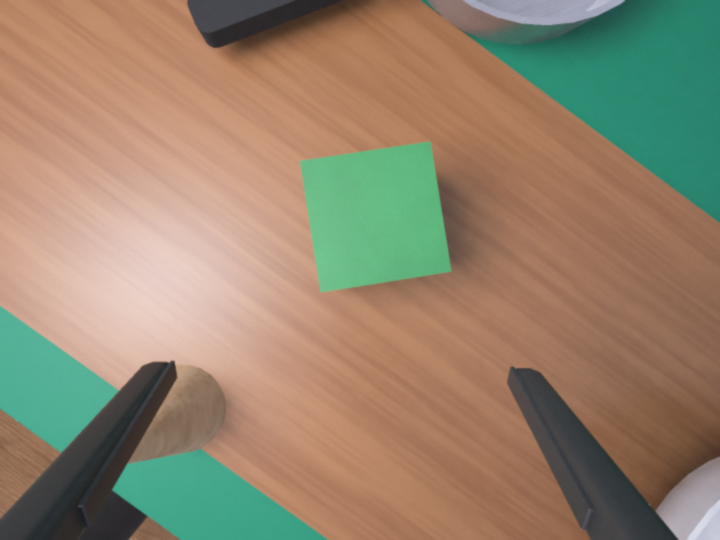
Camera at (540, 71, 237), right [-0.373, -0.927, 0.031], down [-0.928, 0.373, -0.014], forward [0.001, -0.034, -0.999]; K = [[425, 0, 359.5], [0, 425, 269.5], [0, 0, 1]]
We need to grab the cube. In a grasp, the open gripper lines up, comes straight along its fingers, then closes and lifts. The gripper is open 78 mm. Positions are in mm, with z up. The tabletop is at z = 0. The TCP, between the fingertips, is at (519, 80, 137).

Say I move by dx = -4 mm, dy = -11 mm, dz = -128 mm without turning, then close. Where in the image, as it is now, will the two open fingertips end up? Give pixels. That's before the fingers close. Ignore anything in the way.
(294, 315) and (439, 318)

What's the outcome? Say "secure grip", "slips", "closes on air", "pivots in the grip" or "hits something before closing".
closes on air
